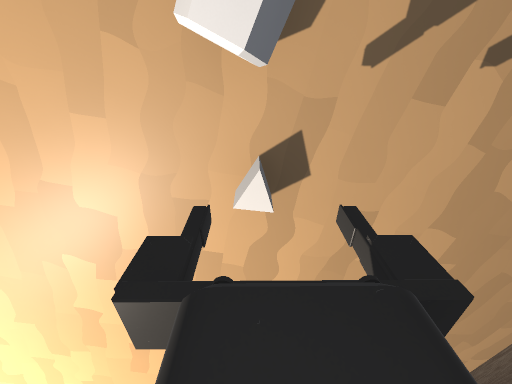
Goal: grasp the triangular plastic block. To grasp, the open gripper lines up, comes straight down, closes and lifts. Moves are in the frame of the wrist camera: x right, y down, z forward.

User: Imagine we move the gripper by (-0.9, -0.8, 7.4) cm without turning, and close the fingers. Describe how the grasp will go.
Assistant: It's held firmly, and lifts cleanly.

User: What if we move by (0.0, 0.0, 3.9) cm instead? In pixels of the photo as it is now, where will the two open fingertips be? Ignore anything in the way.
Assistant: (223, 207) and (315, 207)
